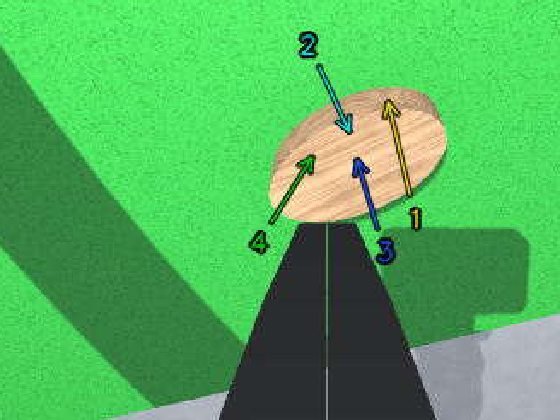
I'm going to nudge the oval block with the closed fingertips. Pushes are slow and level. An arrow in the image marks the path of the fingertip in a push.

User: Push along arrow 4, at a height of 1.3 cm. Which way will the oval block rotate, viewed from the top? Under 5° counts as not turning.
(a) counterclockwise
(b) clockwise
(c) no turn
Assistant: b
